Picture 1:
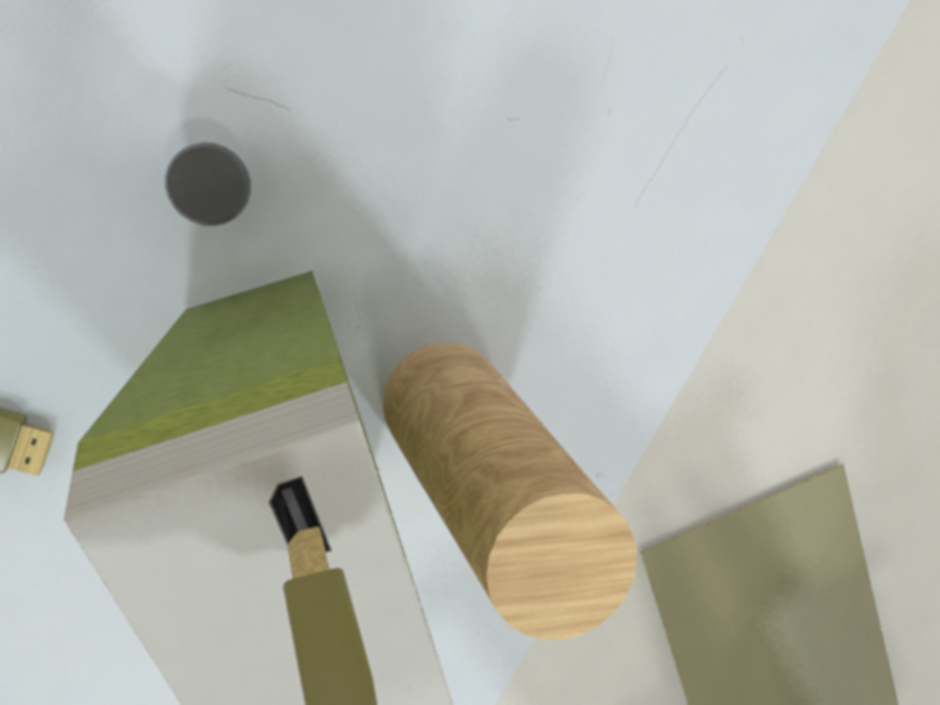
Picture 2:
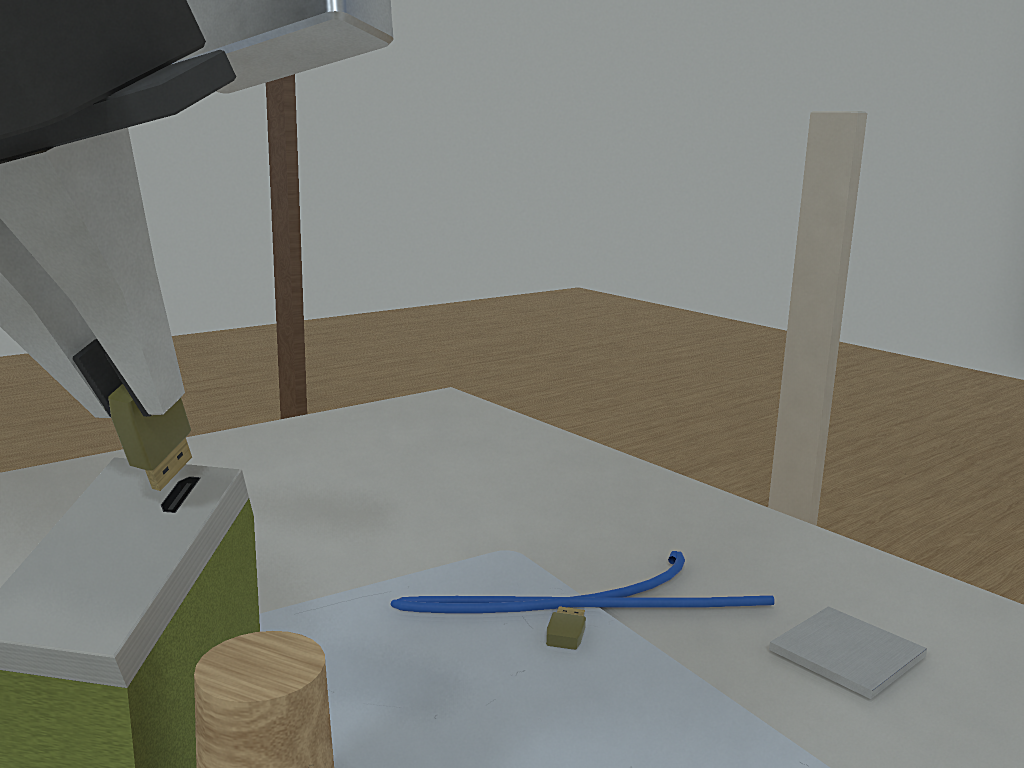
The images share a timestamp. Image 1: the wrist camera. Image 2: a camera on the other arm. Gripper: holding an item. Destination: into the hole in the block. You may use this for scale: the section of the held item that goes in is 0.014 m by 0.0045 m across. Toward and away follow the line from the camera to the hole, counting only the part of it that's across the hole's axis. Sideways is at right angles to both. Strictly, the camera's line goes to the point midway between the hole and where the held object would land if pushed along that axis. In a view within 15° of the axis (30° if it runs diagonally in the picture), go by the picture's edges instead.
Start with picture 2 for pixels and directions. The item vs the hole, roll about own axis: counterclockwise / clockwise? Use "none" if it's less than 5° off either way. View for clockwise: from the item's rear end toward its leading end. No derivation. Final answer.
Clockwise
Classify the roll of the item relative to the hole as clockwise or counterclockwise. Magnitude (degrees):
Clockwise, 10°
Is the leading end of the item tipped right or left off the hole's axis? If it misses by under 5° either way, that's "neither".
neither
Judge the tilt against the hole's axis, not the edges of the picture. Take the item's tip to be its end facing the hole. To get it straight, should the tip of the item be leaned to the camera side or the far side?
Lean it 4° to the camera side.
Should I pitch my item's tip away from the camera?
No.
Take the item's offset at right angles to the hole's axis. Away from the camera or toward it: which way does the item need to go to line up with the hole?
away
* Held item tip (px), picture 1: (307, 565)
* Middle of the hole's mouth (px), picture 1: (298, 521)
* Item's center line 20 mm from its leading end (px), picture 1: (335, 690)
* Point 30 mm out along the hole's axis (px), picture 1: (328, 690)
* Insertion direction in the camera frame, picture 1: [-0.29, -0.48, 0.83]
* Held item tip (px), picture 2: (170, 472)
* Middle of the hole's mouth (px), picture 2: (179, 493)
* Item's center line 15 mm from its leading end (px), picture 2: (155, 431)
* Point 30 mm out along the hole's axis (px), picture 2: (151, 405)
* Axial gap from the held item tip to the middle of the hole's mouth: 8.4 mm
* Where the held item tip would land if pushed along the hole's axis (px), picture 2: (177, 496)
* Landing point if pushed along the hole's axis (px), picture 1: (300, 525)
